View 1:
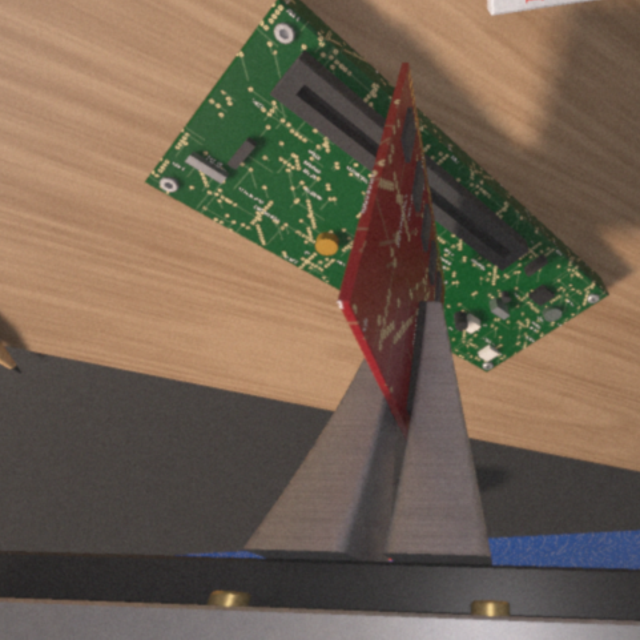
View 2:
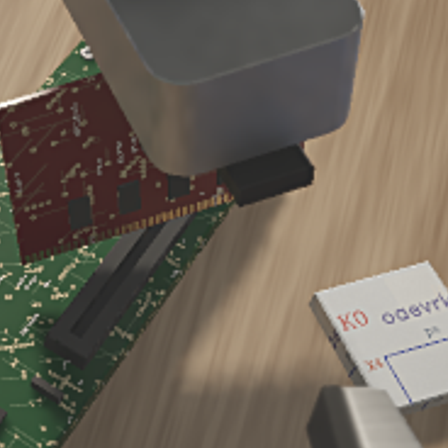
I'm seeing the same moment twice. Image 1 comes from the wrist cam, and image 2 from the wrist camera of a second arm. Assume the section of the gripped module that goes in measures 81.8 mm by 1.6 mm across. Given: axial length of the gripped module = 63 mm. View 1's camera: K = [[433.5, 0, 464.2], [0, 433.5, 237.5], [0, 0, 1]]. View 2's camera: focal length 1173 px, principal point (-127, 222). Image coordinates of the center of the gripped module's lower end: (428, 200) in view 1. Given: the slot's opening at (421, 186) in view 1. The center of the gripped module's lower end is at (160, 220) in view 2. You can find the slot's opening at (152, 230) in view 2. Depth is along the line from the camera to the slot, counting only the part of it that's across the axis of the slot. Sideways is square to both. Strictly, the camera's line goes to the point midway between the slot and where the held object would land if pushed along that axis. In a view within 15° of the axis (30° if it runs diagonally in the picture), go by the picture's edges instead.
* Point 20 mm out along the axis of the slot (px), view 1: (423, 226)
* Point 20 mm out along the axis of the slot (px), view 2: (165, 191)
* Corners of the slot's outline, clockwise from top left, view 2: (216, 134), (228, 140), (80, 338), (68, 331)
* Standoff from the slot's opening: 8.1 mm
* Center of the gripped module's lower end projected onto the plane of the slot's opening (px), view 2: (155, 236)
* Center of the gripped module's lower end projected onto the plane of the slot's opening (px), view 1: (427, 185)

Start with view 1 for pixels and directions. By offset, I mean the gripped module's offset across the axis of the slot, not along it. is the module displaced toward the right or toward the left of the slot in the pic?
toward the right

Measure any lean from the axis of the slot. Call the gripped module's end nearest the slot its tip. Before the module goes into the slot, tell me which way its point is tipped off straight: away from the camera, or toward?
Toward

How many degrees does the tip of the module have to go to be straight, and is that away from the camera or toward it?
9°, away from the camera

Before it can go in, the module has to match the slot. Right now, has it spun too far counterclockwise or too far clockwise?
clockwise

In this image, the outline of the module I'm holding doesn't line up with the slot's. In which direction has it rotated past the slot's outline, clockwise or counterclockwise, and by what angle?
Clockwise, 39°.

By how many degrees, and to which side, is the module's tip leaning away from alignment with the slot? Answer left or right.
8 degrees, right

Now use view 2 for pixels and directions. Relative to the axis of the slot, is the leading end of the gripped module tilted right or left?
Right

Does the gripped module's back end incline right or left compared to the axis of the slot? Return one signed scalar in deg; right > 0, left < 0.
-12

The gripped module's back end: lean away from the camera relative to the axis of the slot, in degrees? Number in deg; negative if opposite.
2
